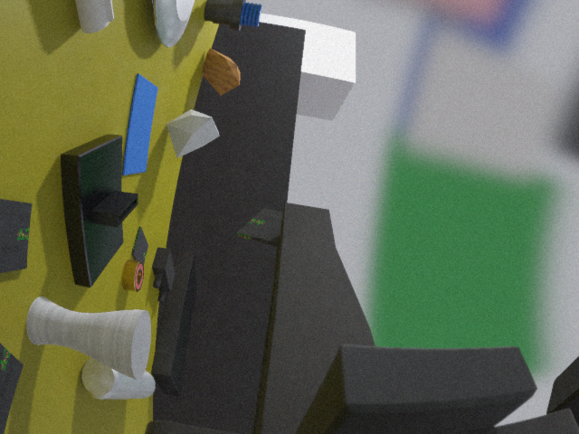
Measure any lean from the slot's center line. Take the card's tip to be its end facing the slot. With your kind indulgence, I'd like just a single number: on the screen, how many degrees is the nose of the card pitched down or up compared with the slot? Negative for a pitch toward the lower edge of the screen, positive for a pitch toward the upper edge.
+5°

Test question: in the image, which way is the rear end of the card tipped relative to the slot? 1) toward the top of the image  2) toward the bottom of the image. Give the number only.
2

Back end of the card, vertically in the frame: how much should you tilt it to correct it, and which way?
5°, up

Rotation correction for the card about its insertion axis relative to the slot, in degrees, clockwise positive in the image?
+11

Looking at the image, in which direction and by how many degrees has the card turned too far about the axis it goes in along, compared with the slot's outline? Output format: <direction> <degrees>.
counterclockwise 11

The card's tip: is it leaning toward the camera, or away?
away

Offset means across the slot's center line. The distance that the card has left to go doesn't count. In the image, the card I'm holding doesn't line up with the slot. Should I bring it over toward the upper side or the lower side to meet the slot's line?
lower

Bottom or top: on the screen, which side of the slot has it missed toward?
top

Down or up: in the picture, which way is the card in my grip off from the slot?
up
